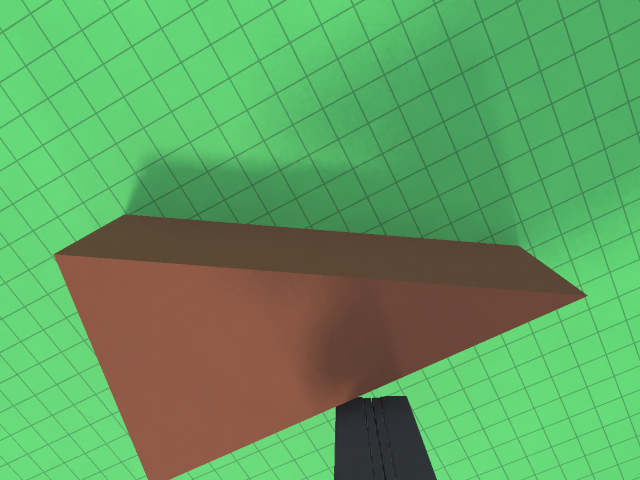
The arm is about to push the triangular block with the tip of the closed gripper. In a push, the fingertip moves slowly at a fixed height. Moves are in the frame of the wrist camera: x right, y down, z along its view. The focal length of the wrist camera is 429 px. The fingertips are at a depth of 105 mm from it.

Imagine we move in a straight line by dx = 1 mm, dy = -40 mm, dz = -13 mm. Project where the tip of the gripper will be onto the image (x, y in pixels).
[383, 252]

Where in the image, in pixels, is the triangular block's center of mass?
[268, 318]

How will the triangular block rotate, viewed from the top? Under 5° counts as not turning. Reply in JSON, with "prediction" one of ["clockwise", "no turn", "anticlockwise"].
{"prediction": "anticlockwise"}
